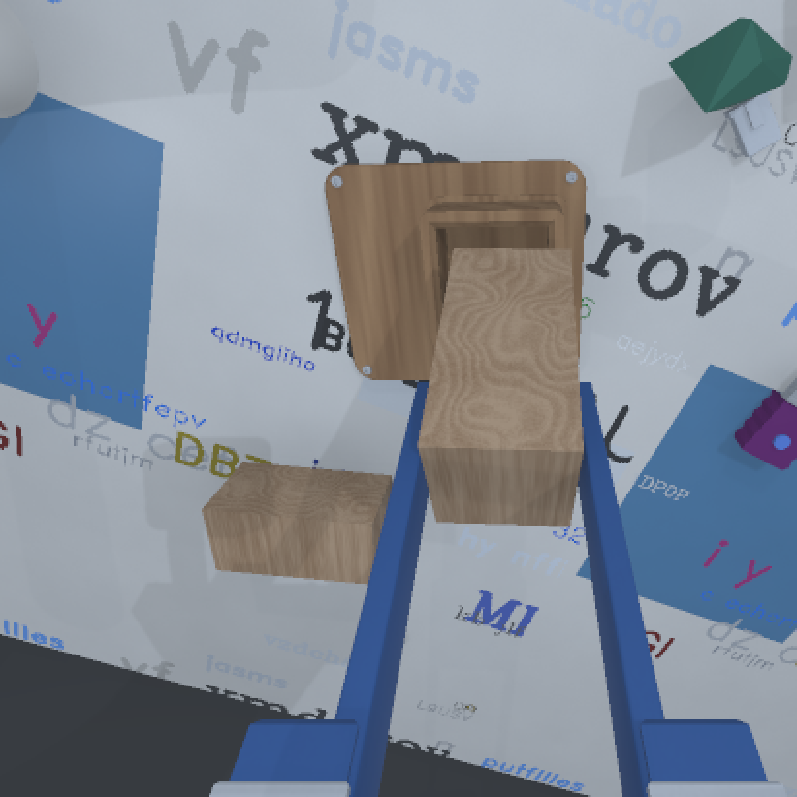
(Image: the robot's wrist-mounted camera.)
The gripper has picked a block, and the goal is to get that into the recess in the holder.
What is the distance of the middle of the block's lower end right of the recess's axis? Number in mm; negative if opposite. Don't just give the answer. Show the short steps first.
Leading end at (512, 294), recess at (493, 284)
Gap along the axis ≈ 7.6 mm
Pushed straight in, it lands at (513, 288)
Its miss has a component of 20.3 px right
Scale that way ≈ 2.9 px/mm
Offset = 20.3 / 2.9 = 7.0 mm
Answer: 7.0

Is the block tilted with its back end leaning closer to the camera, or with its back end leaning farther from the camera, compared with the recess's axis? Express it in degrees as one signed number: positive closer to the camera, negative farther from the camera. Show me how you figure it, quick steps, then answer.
If it were straight, the block would be seen about 17° from end-on
It's seen about 39° from end-on
Its back end leans 39 - 17 = 22° farther from the camera, so its leading end points closer to the camera
Answer: -22

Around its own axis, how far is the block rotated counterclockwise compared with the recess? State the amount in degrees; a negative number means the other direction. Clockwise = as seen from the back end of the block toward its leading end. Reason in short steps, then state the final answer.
Across its leading end, its midline runs from (458, 293) to (566, 295)
Matched to the recess, that would run from (458, 294) to (566, 294)
So it's rolled about 2° clockwise
Answer: -2

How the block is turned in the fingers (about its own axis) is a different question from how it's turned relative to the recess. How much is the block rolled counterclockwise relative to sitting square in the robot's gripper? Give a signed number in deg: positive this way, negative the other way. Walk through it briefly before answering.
Across its leading end, its midline runs from (458, 293) to (566, 295)
Square in the fingers, that would run from (458, 293) to (566, 295)
So it's rolled about 0°
Answer: 0

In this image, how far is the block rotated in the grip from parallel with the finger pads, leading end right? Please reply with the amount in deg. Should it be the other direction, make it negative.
2

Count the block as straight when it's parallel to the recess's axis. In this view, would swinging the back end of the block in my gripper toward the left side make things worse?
No

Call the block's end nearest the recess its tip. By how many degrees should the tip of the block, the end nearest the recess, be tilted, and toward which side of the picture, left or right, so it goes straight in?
5° to the right

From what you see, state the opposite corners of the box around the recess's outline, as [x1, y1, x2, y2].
[434, 226, 548, 335]

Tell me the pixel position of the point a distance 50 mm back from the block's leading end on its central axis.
(505, 412)

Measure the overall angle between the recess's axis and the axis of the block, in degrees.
22 deg
